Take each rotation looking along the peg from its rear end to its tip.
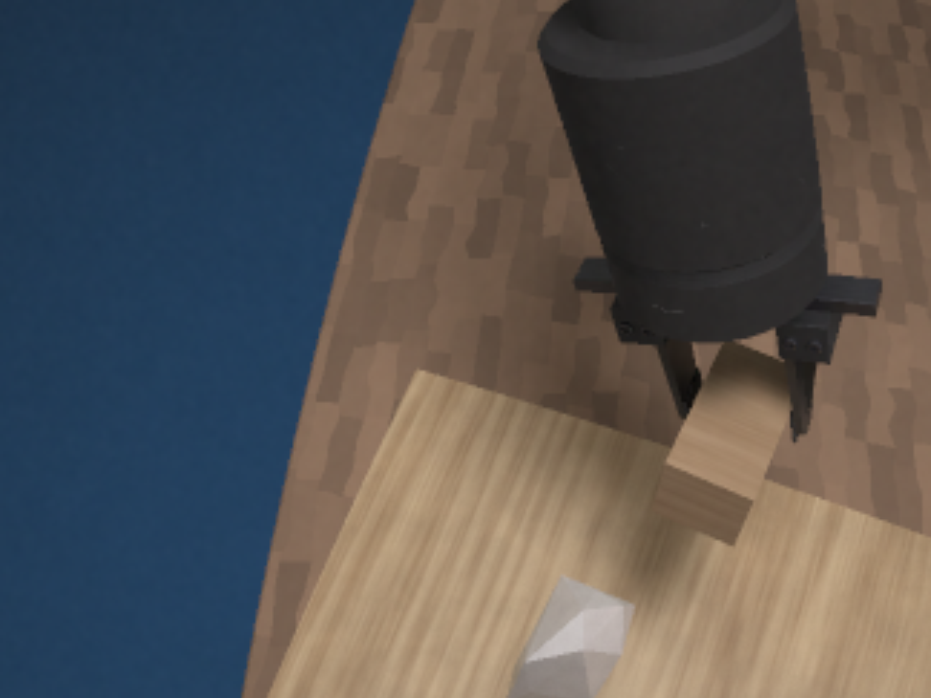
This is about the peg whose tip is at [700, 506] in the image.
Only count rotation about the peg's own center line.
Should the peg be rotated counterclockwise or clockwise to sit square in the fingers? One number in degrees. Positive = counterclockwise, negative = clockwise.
-20
